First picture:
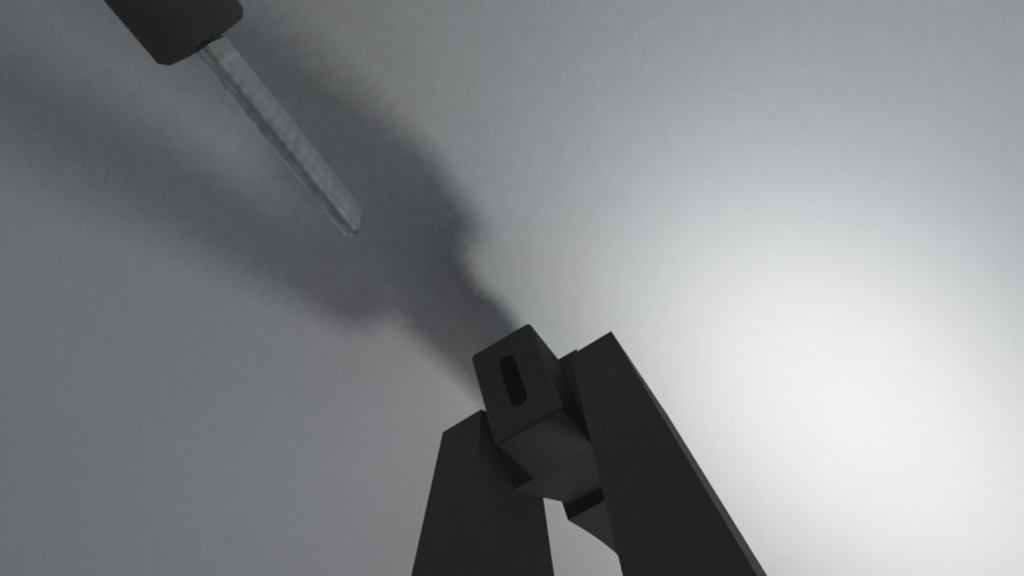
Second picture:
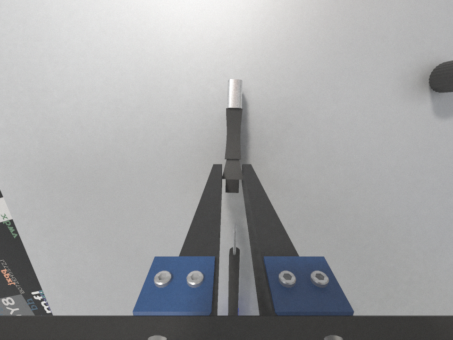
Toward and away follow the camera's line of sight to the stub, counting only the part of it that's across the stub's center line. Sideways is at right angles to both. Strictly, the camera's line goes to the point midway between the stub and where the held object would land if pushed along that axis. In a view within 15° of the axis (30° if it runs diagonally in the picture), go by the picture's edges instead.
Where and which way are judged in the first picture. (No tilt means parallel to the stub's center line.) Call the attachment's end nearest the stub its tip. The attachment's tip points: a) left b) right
a
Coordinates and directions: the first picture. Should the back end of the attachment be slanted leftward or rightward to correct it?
It should be slanted leftward.
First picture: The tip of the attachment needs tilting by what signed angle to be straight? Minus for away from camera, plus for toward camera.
-15°
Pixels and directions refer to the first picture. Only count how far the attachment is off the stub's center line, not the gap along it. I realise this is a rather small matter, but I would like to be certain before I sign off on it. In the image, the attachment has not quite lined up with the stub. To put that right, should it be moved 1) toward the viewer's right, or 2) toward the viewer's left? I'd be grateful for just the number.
2
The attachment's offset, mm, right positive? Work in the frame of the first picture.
2.7 mm
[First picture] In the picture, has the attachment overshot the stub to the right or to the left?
It has overshot to the right.
